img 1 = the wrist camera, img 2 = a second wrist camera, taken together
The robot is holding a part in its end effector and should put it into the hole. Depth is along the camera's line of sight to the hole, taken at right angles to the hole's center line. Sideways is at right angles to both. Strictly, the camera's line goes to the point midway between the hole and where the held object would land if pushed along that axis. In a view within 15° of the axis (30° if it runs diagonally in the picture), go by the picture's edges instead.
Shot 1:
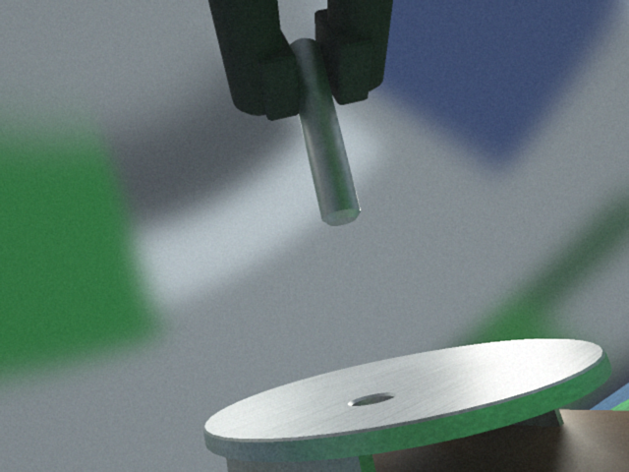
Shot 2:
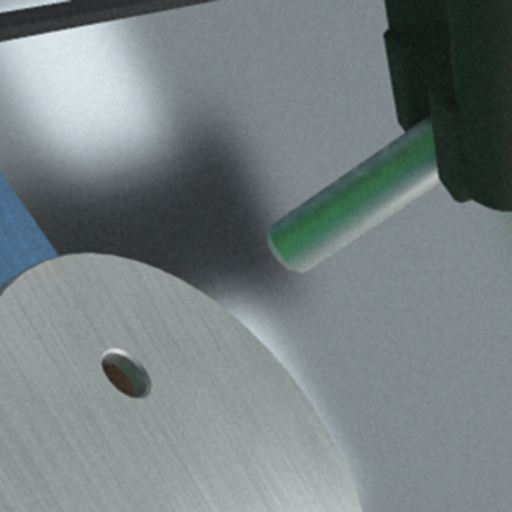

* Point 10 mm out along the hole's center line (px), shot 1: [360, 348]

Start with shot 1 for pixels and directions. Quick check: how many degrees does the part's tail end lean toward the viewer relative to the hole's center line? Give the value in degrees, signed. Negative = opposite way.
2

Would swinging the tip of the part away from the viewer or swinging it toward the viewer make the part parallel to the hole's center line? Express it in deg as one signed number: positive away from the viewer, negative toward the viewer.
-2
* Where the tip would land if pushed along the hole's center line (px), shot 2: [100, 366]

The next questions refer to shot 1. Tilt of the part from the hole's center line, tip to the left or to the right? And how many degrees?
0 degrees
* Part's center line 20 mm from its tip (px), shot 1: [323, 139]
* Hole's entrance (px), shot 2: [127, 373]
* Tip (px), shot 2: [280, 253]
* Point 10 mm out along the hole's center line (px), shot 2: [172, 345]
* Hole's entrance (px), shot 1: [372, 399]
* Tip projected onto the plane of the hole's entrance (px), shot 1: [385, 401]
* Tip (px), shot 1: [342, 221]
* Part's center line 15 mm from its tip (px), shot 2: [357, 201]

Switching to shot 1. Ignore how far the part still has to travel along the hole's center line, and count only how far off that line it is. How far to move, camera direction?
4.8 mm away from the camera.

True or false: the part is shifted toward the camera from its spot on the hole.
True
